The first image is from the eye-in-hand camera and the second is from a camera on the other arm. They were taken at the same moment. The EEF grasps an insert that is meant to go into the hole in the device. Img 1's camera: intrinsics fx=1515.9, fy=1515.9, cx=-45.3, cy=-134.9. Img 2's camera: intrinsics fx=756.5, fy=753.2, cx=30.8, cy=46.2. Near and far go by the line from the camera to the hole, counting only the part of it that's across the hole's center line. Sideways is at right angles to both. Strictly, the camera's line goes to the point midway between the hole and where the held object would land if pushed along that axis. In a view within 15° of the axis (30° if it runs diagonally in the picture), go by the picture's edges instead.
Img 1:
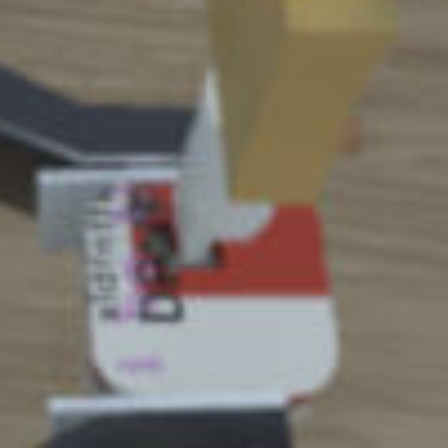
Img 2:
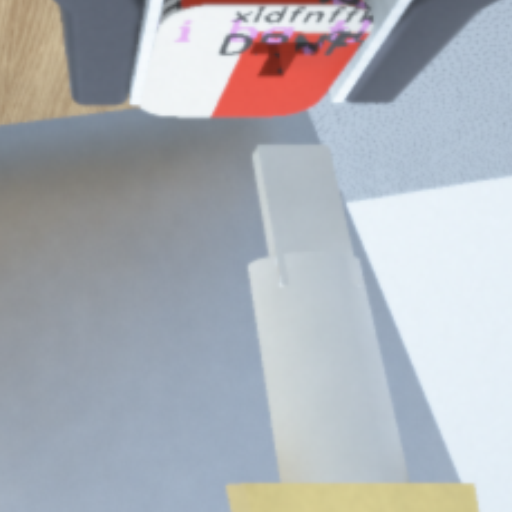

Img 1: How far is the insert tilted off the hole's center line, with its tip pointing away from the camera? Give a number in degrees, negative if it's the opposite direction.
0
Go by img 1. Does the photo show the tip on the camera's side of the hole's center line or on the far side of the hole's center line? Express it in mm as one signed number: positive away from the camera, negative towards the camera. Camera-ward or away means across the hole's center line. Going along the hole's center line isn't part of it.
-0.7
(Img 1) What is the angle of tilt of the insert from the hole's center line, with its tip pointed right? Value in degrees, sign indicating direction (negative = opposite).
0
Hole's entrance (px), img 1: (187, 253)
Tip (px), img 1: (213, 226)
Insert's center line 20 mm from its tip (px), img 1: (240, 150)
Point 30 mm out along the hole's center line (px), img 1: (222, 145)
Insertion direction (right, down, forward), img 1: [0.01, 0.56, 0.83]
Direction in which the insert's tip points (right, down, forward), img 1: [0.01, 0.56, 0.83]
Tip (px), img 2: (282, 157)
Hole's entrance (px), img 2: (279, 60)
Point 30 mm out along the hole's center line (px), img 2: (332, 323)
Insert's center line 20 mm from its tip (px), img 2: (318, 346)
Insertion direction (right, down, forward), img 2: [0.00, -0.85, 0.52]
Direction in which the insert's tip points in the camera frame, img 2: [0.00, -0.85, 0.52]
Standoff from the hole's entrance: 12.0 mm
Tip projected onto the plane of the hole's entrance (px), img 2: (265, 65)
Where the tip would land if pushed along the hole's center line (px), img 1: (200, 265)
